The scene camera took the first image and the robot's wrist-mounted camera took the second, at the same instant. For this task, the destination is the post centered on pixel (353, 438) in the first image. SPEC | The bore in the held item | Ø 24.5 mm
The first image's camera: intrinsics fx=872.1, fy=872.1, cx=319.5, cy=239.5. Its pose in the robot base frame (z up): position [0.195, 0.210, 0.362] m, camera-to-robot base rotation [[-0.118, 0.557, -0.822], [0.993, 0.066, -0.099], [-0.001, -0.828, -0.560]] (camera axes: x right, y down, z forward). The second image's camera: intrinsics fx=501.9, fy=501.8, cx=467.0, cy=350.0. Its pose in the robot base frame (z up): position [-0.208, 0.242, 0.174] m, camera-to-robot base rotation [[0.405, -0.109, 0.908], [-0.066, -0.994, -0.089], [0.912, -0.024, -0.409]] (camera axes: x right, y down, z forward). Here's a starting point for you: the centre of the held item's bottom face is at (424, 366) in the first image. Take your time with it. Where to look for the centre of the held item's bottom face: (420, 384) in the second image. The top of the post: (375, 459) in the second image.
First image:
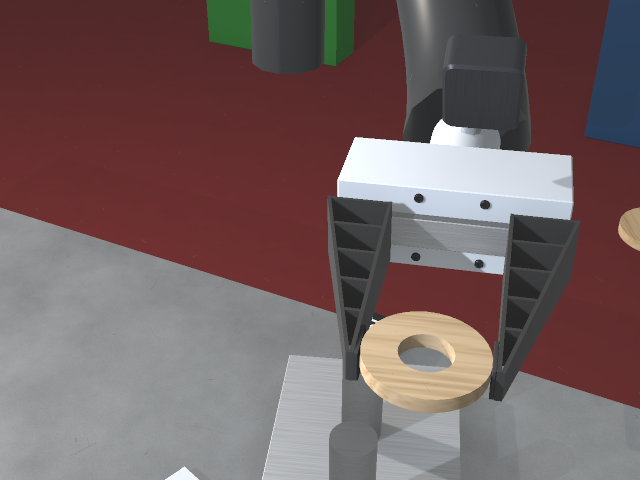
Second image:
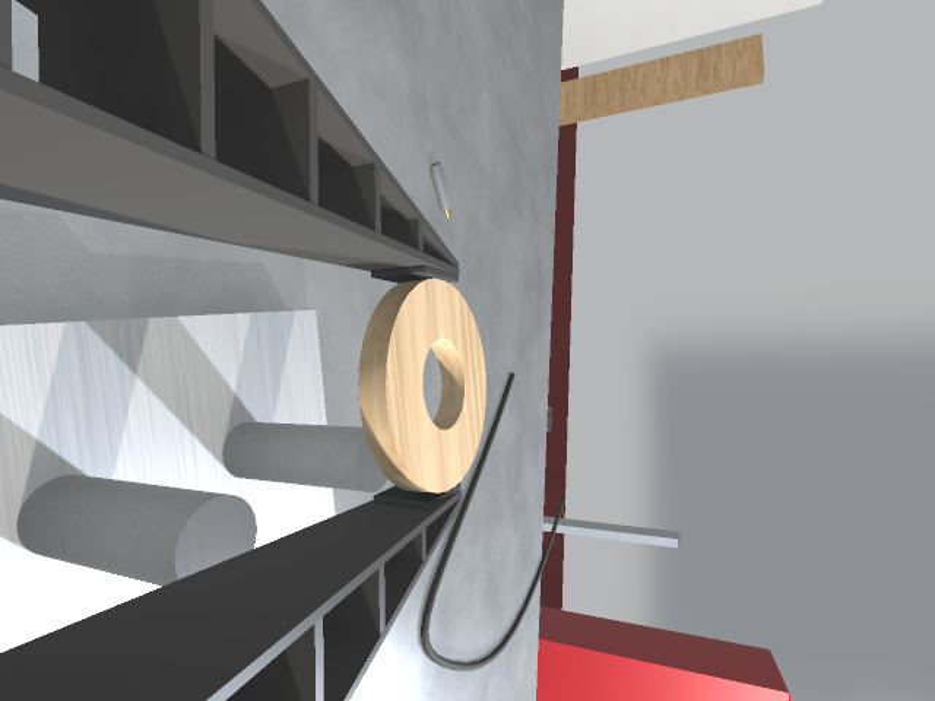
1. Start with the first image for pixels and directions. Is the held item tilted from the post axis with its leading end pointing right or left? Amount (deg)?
Left, 2°

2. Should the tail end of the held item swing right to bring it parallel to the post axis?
No

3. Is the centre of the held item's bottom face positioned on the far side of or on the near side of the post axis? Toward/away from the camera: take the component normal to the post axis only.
Far side

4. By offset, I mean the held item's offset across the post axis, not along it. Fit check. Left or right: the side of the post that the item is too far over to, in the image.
Right
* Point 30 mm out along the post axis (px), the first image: (355, 388)
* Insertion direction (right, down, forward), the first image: [0.00, 0.83, 0.56]
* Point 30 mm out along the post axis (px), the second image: (456, 466)
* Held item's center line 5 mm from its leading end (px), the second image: (436, 384)
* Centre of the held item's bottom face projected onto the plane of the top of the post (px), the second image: (334, 384)
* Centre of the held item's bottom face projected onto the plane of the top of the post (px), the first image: (420, 415)

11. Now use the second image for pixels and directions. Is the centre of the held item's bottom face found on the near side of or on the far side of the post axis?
Near side

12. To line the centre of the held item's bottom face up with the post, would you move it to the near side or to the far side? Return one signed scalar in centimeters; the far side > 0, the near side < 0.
+2.4
